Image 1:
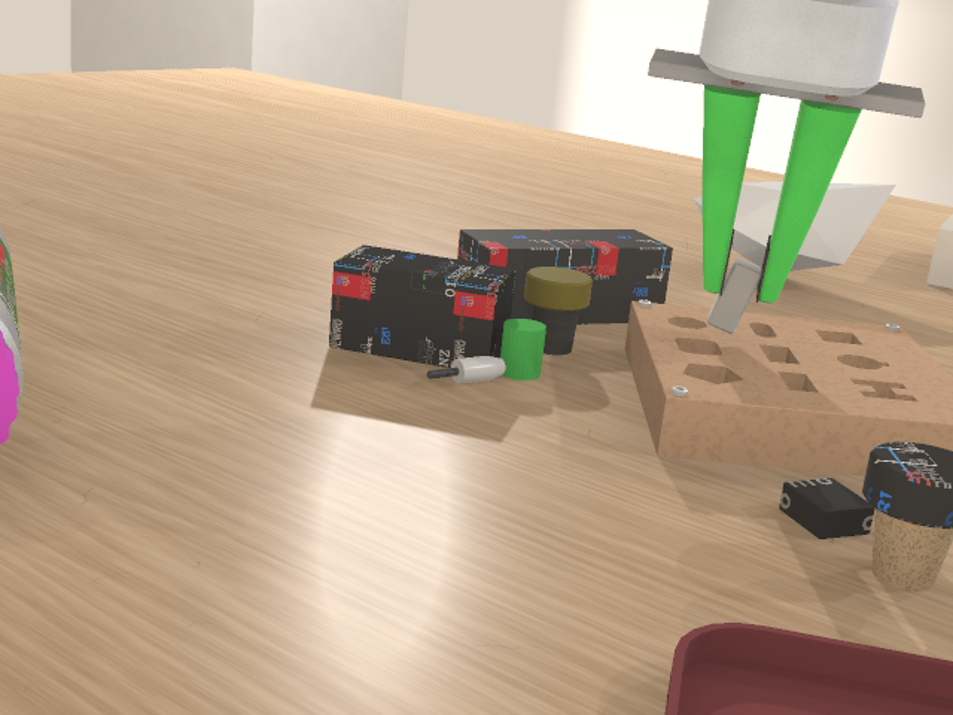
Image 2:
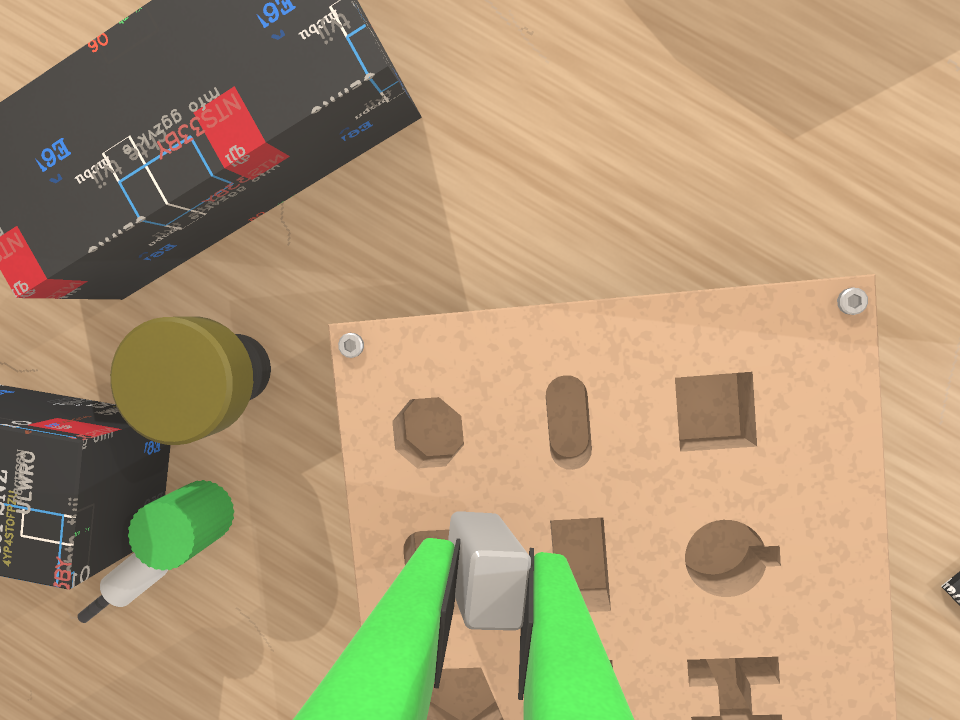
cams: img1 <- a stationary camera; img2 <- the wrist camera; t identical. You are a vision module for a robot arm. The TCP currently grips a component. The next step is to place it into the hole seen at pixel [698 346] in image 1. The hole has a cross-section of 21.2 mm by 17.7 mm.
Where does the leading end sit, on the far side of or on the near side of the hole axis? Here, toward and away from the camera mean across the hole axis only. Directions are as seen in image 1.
far side

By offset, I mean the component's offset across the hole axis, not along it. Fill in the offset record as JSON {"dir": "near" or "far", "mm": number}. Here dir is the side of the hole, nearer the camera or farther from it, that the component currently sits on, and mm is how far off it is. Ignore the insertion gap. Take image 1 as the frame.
{"dir": "far", "mm": 11}

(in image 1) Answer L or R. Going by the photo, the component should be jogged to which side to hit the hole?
L

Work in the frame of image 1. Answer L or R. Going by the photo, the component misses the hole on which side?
R

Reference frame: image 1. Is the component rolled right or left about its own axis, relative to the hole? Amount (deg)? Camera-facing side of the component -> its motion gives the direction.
12° left

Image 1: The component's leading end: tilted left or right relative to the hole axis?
left

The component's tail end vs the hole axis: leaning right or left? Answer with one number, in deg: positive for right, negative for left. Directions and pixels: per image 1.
+16

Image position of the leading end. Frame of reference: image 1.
[719, 325]

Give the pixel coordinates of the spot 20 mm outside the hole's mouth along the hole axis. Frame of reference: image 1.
[706, 299]

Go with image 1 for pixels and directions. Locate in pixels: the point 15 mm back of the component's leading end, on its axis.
[735, 293]

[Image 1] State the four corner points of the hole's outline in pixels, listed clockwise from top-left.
[673, 336], [715, 340], [724, 356], [680, 352]

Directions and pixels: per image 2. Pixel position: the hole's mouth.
[441, 572]

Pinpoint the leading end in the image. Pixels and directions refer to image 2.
[472, 544]

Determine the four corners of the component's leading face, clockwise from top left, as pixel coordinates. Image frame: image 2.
[454, 513], [497, 516], [491, 574], [447, 572]

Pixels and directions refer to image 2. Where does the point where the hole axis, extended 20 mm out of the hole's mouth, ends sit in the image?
[426, 609]

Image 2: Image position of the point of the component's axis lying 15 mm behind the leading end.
[485, 567]

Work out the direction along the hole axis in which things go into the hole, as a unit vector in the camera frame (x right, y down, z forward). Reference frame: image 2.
[0.10, -0.08, 0.99]

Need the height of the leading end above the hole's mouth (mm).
7

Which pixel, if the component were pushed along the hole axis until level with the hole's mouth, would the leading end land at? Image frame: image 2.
[476, 533]

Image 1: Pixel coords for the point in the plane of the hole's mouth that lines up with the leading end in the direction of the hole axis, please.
[717, 341]

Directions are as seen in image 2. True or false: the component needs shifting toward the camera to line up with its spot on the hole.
False

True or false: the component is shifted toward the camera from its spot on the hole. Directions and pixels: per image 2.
True
